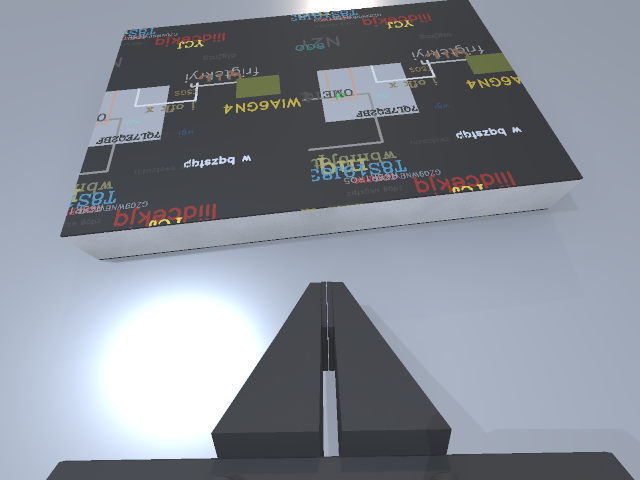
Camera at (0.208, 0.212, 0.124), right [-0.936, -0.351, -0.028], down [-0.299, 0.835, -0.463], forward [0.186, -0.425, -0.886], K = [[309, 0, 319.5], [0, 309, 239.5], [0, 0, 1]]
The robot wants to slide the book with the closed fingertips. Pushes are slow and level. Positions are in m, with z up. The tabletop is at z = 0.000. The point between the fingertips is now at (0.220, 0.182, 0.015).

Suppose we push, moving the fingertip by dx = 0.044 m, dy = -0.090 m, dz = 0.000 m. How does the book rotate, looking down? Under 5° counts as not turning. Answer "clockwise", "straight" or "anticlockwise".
straight

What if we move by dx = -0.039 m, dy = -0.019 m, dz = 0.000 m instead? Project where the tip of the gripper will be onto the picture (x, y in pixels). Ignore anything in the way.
(445, 289)

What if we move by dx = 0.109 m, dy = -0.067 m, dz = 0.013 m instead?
(161, 88)
